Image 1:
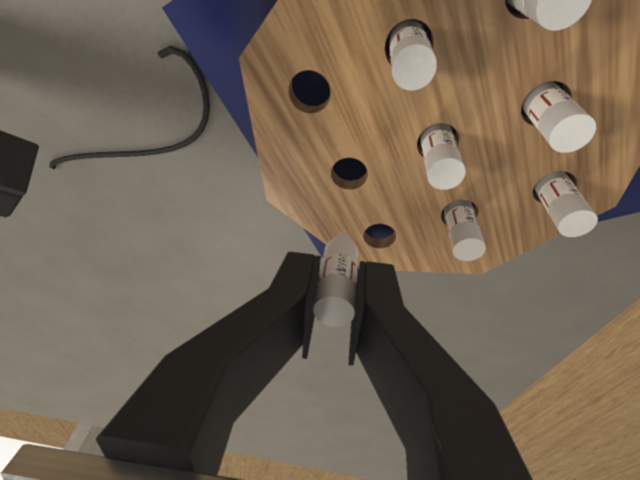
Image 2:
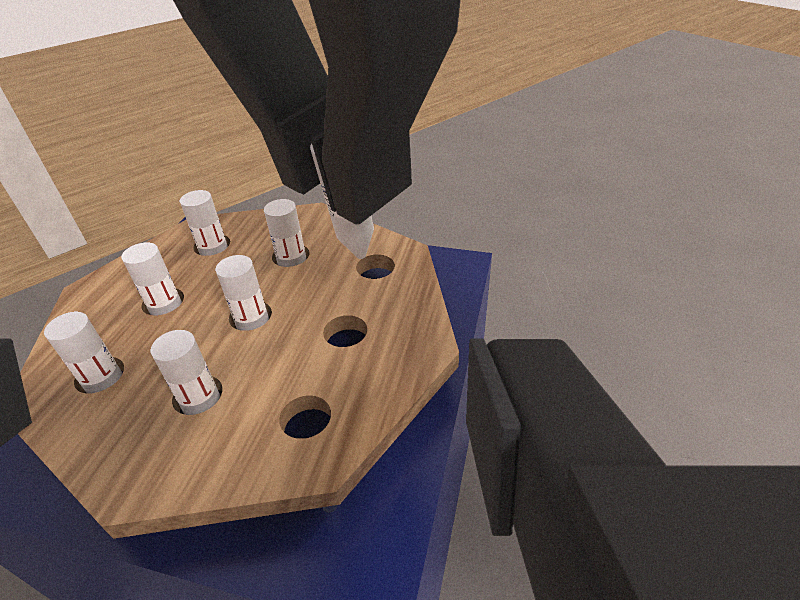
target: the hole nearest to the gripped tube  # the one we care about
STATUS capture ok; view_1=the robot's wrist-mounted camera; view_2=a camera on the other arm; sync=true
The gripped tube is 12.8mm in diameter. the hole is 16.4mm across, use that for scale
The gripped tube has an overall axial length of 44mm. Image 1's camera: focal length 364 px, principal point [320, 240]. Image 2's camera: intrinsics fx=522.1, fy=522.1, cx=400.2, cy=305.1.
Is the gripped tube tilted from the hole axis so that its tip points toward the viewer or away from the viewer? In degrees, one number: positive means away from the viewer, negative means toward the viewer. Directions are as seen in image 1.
8
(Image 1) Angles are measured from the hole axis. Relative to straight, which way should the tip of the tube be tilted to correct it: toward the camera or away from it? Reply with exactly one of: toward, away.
toward
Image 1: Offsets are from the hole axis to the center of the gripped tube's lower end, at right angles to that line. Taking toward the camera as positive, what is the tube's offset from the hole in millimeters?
-12.0 mm
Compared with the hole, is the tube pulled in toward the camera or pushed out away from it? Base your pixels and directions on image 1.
Pushed out
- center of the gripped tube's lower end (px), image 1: [343, 235]
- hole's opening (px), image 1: [349, 174]
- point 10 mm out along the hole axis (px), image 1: [347, 186]
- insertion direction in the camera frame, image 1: [0.12, -0.66, 0.74]
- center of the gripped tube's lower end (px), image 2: [361, 255]
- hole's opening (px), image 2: [345, 330]
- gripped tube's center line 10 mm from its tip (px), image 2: [355, 234]
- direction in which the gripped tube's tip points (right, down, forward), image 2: [0.13, 0.65, 0.75]
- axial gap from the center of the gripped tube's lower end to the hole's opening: 0.0275 m
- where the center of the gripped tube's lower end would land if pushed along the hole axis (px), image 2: [368, 313]
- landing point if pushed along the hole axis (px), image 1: [347, 196]
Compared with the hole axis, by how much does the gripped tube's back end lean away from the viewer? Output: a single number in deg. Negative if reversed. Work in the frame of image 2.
-5
